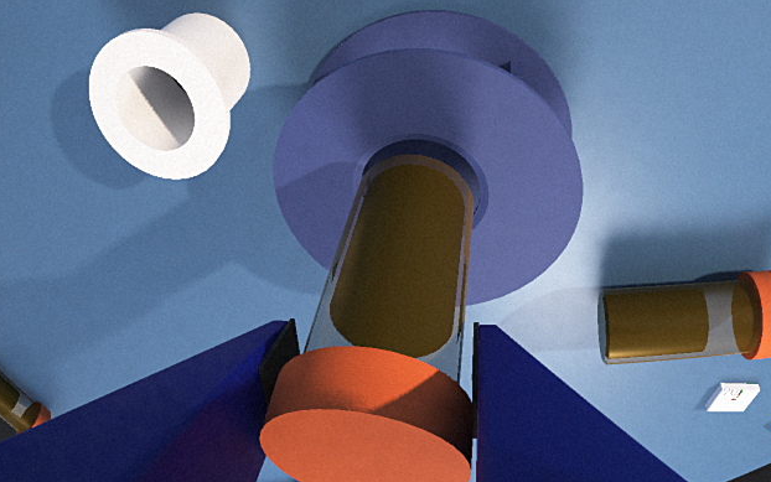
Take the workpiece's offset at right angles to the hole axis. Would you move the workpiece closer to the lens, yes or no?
No
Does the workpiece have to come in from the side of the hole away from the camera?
No
